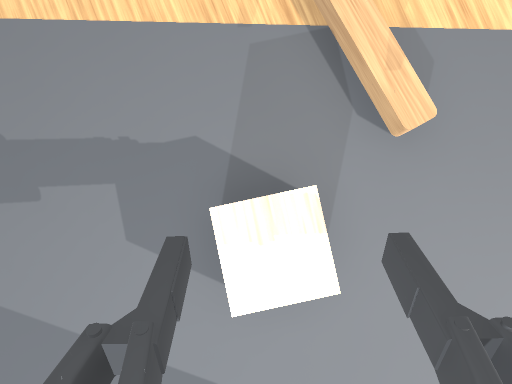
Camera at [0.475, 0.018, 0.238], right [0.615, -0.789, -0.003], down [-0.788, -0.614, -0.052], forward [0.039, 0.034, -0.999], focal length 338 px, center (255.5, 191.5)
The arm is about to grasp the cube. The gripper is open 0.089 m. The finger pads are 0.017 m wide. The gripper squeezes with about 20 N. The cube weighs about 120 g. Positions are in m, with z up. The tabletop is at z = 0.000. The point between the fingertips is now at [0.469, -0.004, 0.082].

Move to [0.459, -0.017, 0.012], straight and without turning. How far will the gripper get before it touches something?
All the way

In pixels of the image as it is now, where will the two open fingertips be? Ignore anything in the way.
[215, 262] and [350, 260]

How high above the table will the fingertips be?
0.012 m

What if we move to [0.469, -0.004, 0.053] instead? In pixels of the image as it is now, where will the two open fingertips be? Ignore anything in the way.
[200, 244] and [364, 241]

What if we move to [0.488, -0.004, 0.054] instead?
[221, 217] and [385, 214]

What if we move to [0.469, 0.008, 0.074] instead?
[172, 232] and [357, 229]

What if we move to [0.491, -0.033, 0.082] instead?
[267, 251] and [463, 248]

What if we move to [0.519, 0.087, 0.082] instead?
[103, 46] and [292, 43]

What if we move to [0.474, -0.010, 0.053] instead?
[214, 244] and [378, 241]

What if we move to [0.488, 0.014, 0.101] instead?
[173, 192] and [393, 189]
